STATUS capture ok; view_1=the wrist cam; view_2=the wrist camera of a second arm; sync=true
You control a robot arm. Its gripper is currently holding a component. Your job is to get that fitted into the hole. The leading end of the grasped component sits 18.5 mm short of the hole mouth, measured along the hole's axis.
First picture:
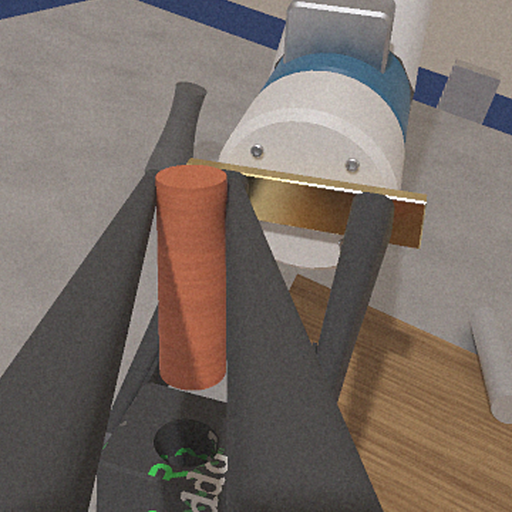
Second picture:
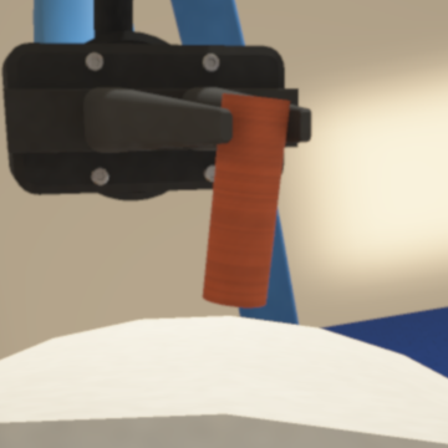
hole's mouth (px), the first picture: [186, 442]
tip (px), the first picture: [192, 369]
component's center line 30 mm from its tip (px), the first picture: [191, 226]
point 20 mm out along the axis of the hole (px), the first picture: [191, 355]
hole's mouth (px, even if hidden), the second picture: [235, 389]
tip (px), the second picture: [234, 300]
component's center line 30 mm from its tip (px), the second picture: [250, 149]
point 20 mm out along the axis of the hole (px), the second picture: [239, 294]
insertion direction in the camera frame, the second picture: [-0.05, 0.96, 0.28]
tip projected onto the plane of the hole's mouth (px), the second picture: [229, 386]
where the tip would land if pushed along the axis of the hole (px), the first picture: [188, 450]
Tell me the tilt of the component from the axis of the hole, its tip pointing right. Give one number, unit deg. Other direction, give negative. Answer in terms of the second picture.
-3.4
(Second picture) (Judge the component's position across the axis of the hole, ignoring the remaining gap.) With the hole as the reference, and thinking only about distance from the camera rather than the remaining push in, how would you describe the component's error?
Further from the camera than the target
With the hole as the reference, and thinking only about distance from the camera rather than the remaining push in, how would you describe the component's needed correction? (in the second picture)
Closer to the camera
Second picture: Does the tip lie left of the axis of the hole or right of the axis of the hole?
left
